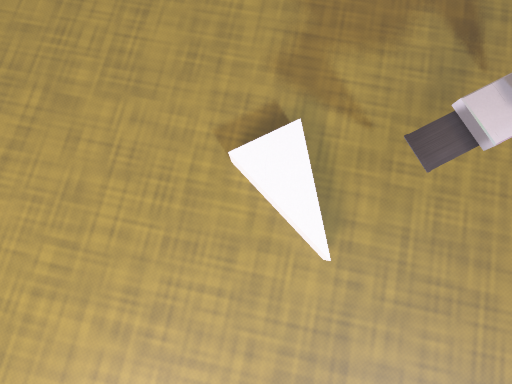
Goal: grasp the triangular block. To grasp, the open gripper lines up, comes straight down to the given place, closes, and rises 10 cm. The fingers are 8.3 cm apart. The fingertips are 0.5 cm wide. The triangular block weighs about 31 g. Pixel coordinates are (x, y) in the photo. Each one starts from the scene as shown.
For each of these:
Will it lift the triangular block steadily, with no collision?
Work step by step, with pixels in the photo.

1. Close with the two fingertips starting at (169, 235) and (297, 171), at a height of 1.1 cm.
Way in: a finger hits the triangular block at (306, 168).
Answer: No.

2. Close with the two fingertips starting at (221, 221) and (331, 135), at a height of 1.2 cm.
Way in: clear.
The fingers overlap it by 0.7 cm from their tips.
Width at the pads: 3.4 cm
Once gripped, the pads press on it about 15° from head-on.
Weight: about 31 g
Center of mass: (284, 178), 0.3 cm horizontally from the middle of where it's gripped
The pads can hold that.
Answer: Yes.

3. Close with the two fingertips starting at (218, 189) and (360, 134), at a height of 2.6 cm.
Way in: clear.
Between the pads: nothing. They close 0.7 cm short of it.
Answer: No.

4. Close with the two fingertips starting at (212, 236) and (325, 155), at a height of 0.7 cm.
Way in: clear.
The fingers overlap it by 1.2 cm from their tips.
Width at the pads: 3.0 cm
Once gripped, the pads press on it about 15° from head-on.
Weight: about 31 g
Center of mass: (284, 178), 0.3 cm horizontally from the middle of where it's gripped
The pads can hold that.
Answer: Yes.

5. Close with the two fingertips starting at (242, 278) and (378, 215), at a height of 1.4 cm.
Way in: clear.
The fingers overlap it by 0.5 cm from their tips.
Width at the pads: 0.7 cm
Once gripped, the pads press on it about 15° from head-on.
Weight: about 31 g
Center of mass: (284, 178), 4.2 cm horizontally from the middle of where it's gripped
The pads can hold that.
Answer: Yes.

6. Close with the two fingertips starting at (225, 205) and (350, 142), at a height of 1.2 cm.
Way in: clear.
The fingers overlap it by 0.7 cm from their tips.
Width at the pads: 3.3 cm
Once gripped, the pads press on it about 15° from head-on.
Weight: about 31 g
Center of mass: (284, 178), 0.1 cm horizontally from the middle of where it's gripped
The pads can hold that.
Answer: Yes.

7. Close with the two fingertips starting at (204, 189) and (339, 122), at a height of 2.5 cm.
Way in: clear.
Between the pads: nothing. They close 0.6 cm short of it.
Answer: No.

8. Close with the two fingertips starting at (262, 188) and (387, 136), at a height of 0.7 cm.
Way in: a finger hits the triangular block at (256, 182).
Answer: No.
